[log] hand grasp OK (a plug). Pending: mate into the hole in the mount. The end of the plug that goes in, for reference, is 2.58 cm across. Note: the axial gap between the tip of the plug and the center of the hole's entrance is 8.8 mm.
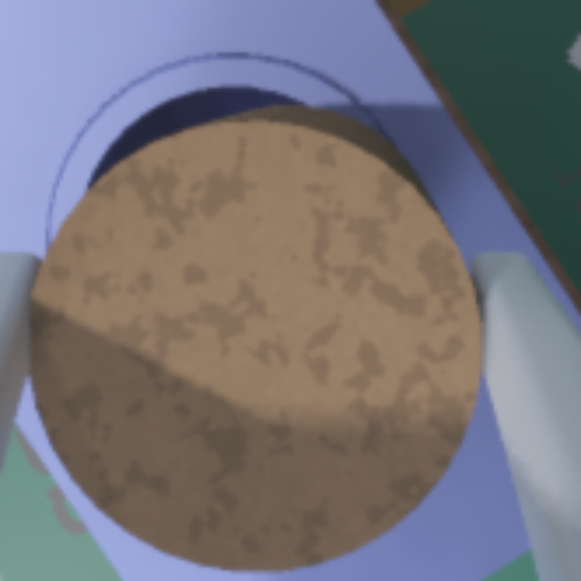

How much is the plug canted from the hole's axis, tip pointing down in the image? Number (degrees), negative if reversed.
+0.7
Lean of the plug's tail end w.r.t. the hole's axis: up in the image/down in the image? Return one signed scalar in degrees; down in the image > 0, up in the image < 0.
-0.7
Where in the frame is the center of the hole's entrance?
[233, 242]
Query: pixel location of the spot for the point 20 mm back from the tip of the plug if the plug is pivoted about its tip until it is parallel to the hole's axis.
[289, 294]
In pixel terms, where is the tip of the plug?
[291, 253]
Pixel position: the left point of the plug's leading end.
[144, 252]
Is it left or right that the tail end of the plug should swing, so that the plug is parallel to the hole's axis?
right
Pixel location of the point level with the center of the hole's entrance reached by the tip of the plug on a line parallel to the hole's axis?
[292, 238]
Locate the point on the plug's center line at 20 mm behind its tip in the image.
[276, 291]
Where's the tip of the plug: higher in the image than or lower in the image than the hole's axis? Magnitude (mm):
0.4 mm higher
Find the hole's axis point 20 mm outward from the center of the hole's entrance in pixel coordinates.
[223, 279]
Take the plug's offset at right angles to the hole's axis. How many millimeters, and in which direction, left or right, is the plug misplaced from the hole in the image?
5.0 mm, right
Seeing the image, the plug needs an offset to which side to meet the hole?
The left
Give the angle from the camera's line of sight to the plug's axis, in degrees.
8.3
